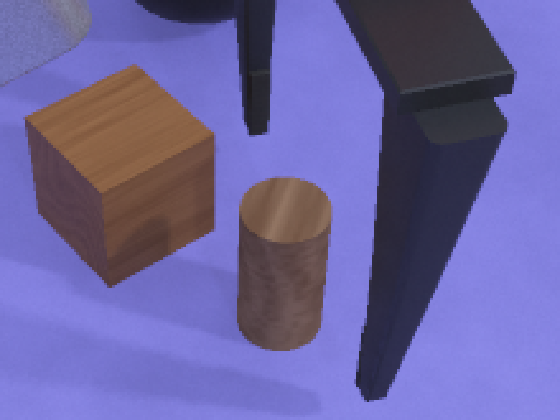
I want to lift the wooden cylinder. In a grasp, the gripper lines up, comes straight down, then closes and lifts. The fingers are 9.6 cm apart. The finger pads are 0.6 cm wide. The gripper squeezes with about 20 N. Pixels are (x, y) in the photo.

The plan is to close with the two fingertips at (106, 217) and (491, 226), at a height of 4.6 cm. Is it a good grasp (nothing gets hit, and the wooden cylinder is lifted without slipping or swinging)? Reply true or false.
false
